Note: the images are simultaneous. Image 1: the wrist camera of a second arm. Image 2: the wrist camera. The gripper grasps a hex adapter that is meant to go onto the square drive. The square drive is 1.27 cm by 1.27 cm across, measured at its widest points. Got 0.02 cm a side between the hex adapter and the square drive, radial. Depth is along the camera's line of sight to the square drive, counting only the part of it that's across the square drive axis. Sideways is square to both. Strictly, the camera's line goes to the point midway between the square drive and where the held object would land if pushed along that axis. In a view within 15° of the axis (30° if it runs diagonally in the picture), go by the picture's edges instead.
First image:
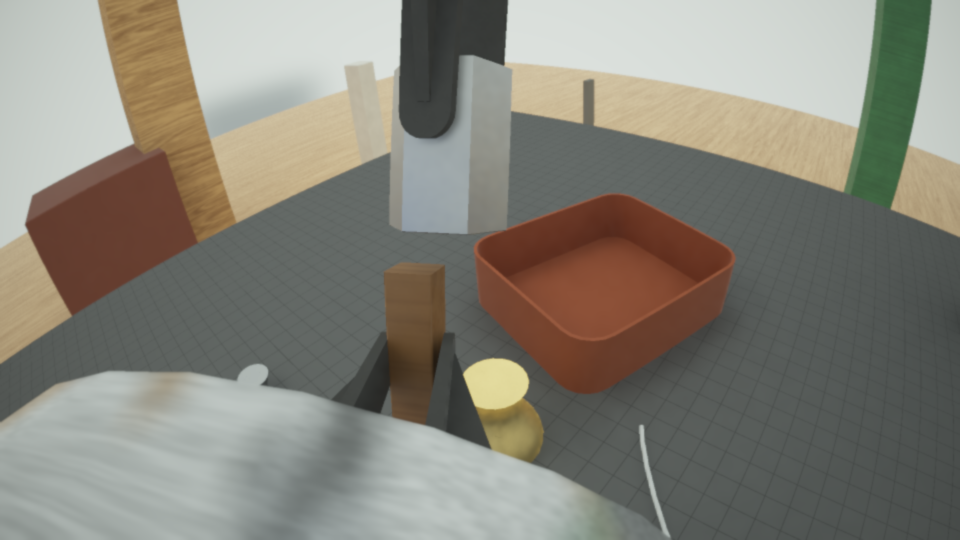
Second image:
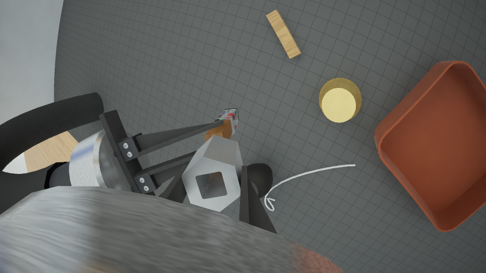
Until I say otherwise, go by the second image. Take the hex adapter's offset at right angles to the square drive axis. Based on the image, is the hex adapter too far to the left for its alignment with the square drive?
No
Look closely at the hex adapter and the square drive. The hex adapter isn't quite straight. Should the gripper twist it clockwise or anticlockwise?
clockwise
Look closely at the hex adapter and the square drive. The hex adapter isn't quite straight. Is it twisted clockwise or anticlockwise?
anticlockwise
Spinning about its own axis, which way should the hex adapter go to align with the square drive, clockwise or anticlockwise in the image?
It should go clockwise.
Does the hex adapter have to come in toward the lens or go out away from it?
in
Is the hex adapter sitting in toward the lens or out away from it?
out
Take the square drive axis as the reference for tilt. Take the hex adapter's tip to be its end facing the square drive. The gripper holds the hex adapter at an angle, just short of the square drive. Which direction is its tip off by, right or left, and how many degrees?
Left, 2 degrees
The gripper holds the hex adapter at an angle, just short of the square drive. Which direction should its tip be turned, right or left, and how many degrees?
Right, 2 degrees
